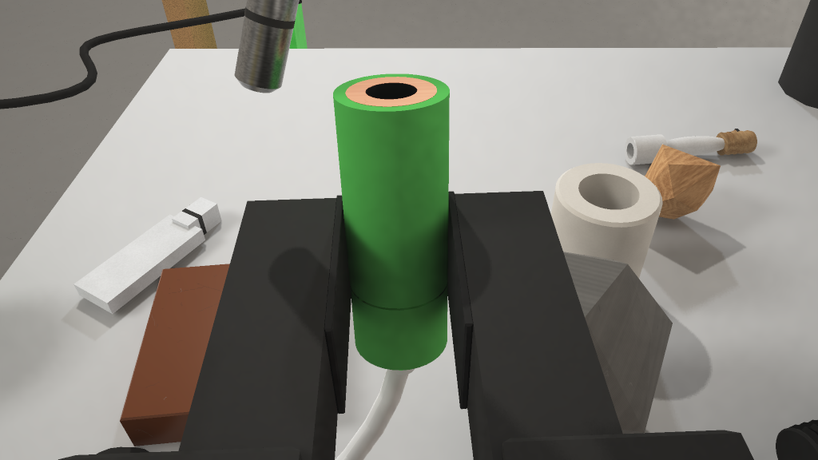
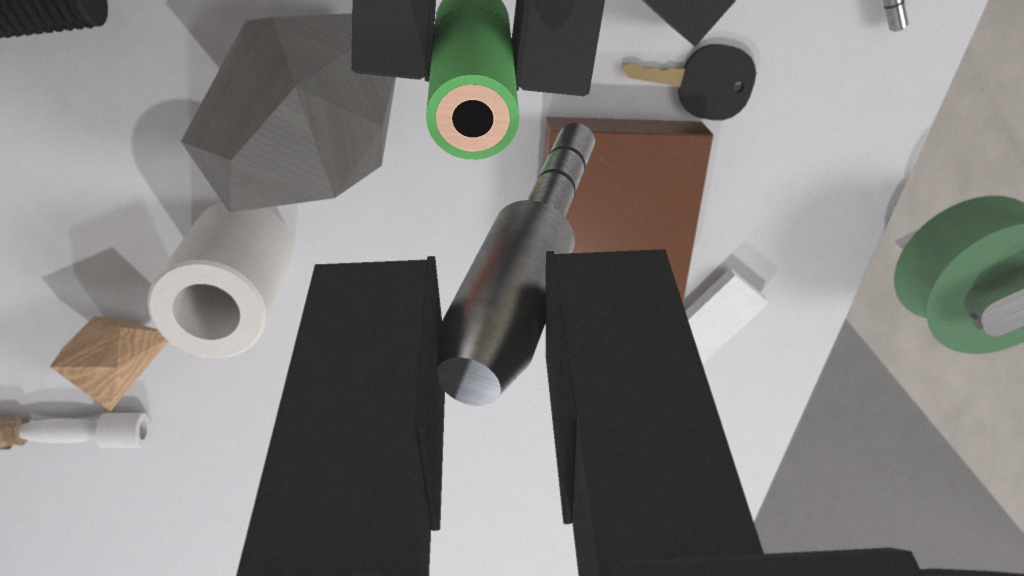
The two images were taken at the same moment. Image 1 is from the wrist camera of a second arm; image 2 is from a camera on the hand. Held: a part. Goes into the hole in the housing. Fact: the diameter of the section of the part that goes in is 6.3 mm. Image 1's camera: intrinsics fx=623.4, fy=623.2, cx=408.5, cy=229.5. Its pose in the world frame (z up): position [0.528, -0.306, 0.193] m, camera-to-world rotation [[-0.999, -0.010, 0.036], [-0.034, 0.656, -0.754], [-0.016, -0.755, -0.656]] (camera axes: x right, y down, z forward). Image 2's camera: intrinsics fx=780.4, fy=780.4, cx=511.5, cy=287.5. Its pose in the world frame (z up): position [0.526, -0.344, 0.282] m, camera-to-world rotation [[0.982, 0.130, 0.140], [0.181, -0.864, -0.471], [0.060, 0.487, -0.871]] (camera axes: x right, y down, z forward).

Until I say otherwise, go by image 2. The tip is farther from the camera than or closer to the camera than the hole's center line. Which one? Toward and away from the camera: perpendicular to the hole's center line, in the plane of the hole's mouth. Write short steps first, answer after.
Image 2: tip at (577,137), hole at (472,118)
Image 1: tip at (257,86), hole at (391,91)
Let g be the gap along the axis, d the offset away from image 2's camera, and s the offset to the right in image 2
s ≈ 17.4 mm
In image 2 it looks 3.0 mm out along the axis: 0.45 g + 0.88 d - 0.13 s = 3.0
In image 1 it looks 1.2 mm out along the axis: 0.95 g + 0.31 d - 0.07 s = 1.2
Solving: g = 0.7 mm, d = 5.6 mm
Final answer: farther
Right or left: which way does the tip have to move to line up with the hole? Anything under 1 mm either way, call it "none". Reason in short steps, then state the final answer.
Tip at (577,137), hole at (472,118)
Gap along the axis ≈ 0.8 mm
Pushed straight in, it lands at (577,134)
Its miss has a component of 101.9 px right
Scale that way ≈ 5.84 px/mm
Offset = 101.9 / 5.84 = 17.4 mm
Final answer: left
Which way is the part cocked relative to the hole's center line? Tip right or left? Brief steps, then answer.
Tip at (577,137)
50 mm back along its center line: (493,326)
If it were straight, that would be at (621,334)
The difference has a component of 125.9 px left
At about 8.09 px/mm, that's 125.9 / 8.09 = 15.6 mm
Its back end leans asin(15.6 / 50) = 18° that way, so its tip points right
Final answer: right
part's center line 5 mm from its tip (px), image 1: (263,50)
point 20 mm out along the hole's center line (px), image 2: (473,181)
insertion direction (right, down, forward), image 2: [-0.04, -0.63, 0.77]
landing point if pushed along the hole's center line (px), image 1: (258,92)
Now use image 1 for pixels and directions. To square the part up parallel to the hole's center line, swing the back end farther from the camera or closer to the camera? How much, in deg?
closer, 1°
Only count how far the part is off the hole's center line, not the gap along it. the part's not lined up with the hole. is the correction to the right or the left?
to the right
